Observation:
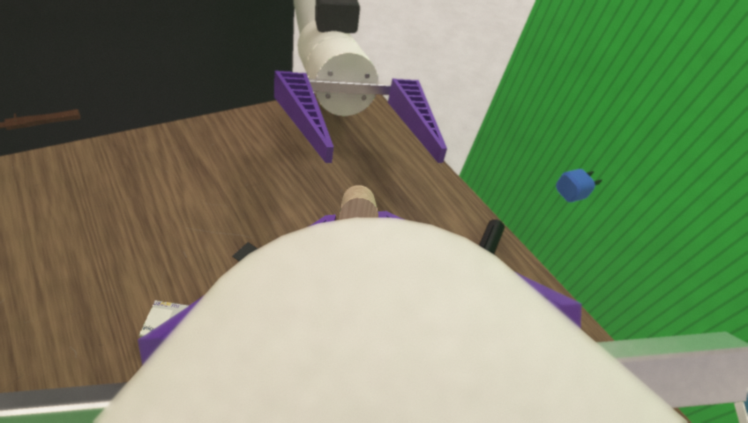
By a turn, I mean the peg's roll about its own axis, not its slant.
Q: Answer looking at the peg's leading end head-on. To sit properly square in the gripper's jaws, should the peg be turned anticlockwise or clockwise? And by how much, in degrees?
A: Clockwise, 14°
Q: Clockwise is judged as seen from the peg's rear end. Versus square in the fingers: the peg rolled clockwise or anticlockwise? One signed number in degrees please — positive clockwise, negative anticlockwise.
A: +14
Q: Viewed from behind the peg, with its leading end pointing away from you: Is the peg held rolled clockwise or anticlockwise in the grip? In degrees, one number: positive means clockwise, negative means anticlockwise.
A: +14
